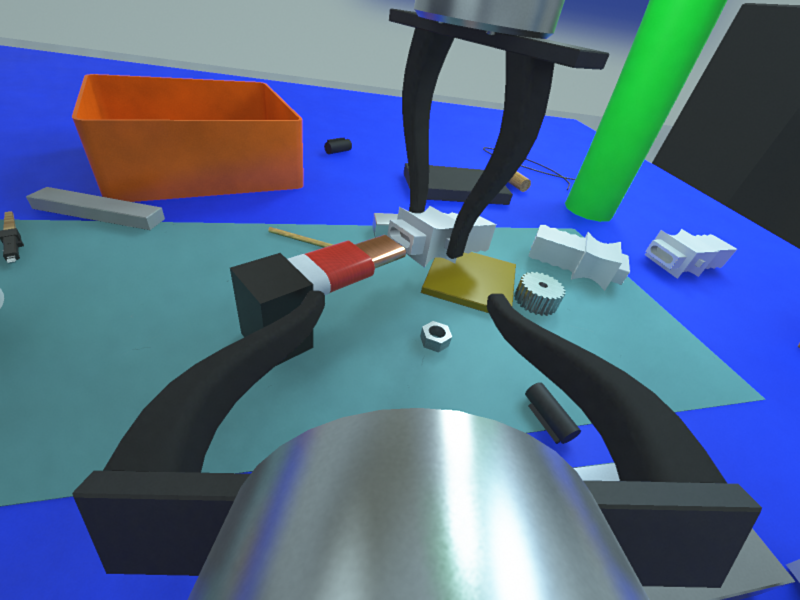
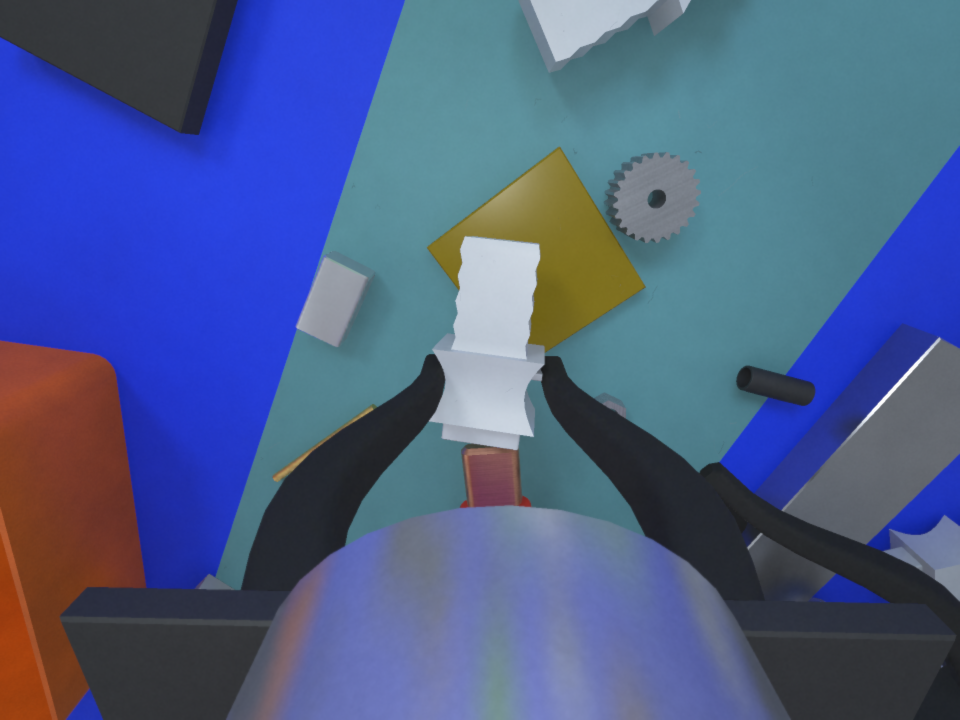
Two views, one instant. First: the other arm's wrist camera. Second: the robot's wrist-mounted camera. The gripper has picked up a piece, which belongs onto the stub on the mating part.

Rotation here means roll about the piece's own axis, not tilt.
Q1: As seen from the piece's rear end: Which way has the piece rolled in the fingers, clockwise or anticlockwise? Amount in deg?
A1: 6.5° clockwise
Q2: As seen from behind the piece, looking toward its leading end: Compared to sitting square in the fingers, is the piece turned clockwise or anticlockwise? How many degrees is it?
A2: 6.5° clockwise
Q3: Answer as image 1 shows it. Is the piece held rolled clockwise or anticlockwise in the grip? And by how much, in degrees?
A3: 6.5° anticlockwise
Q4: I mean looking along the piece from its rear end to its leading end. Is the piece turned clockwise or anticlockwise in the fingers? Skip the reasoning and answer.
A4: Clockwise
